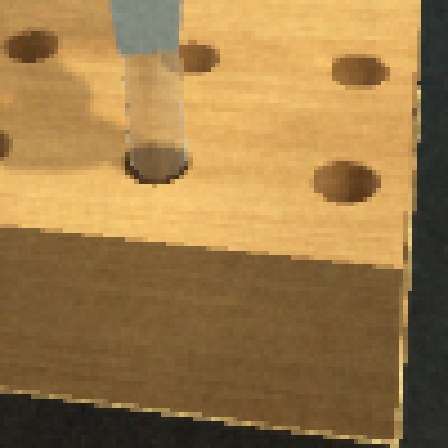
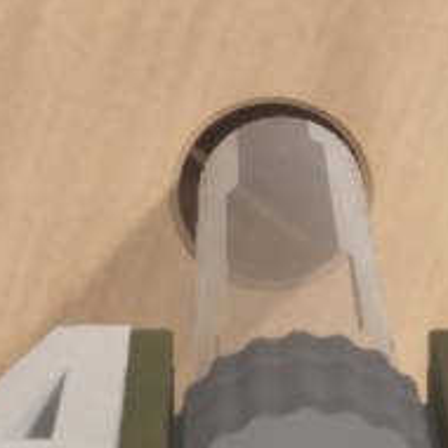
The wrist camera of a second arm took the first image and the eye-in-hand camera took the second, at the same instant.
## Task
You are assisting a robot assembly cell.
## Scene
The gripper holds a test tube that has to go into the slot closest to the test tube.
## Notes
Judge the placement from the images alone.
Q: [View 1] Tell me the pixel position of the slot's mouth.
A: [156, 162]

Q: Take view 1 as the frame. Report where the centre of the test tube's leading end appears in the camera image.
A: [158, 163]

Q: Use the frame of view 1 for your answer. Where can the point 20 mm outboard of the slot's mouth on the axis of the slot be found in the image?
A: [150, 81]

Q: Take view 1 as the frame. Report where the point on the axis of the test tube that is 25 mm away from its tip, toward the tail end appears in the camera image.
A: [151, 62]

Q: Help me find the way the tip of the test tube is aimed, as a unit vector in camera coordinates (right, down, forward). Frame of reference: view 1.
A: [0.06, 0.88, 0.48]

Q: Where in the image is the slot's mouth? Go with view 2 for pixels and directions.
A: [271, 196]

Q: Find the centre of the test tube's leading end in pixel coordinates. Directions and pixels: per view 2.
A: [280, 192]

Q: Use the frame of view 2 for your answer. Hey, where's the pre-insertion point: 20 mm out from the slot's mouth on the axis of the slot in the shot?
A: [275, 298]

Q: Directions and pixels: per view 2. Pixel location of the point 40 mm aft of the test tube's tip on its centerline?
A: [299, 427]

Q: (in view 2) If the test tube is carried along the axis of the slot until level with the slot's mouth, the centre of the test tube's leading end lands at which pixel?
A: [280, 191]

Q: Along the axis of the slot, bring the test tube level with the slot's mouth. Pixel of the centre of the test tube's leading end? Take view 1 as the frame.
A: [158, 164]
